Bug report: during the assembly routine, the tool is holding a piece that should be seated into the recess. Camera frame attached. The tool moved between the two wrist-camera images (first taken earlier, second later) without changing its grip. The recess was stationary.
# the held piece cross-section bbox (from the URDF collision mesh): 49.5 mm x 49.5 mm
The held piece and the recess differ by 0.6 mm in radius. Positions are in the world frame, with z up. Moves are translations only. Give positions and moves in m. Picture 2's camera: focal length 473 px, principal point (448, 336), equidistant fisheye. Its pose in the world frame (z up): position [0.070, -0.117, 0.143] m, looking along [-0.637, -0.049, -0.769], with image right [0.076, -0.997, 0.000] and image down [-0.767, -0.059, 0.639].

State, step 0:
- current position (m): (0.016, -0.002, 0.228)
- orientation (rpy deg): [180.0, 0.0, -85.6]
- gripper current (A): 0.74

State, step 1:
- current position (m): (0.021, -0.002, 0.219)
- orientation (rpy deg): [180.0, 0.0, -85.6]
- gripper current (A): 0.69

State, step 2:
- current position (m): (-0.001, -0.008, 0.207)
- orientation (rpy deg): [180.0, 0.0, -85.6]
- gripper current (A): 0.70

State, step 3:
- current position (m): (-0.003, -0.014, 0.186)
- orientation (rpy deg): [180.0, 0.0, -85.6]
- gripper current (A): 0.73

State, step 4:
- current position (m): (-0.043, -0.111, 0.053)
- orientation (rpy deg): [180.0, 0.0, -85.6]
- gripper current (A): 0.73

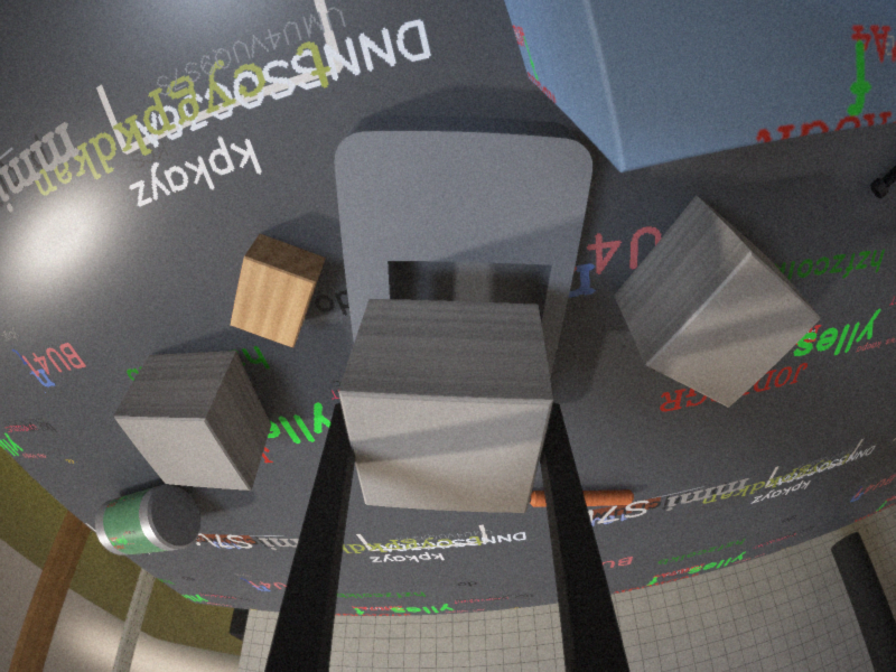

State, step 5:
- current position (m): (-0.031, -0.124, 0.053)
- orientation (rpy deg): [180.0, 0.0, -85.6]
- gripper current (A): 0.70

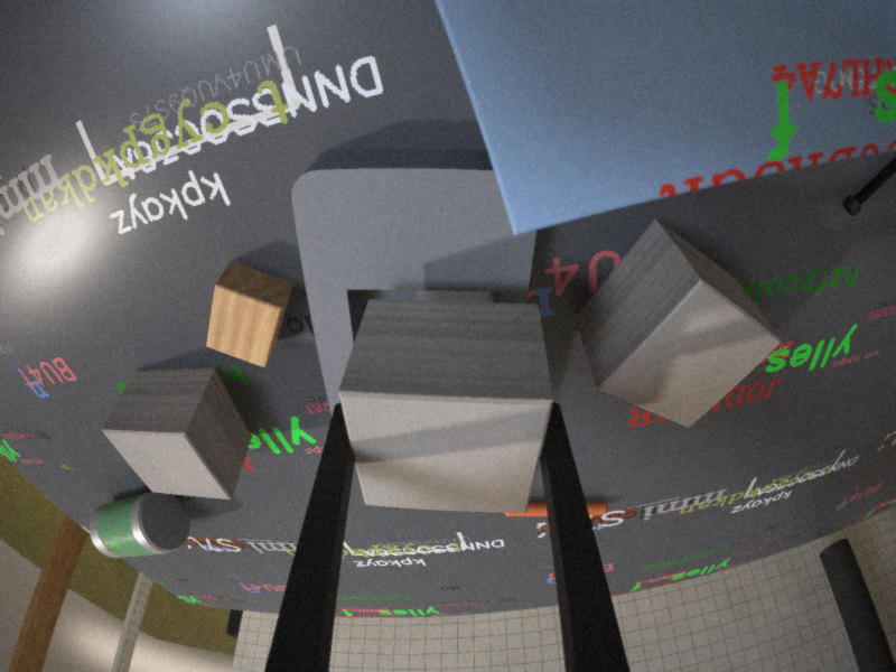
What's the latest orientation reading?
[180.0, 0.0, -85.6]

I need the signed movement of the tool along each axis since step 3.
(-0.028, -0.110, -0.133)

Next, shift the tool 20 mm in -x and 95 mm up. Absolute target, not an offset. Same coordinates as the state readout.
(-0.051, -0.124, 0.148)
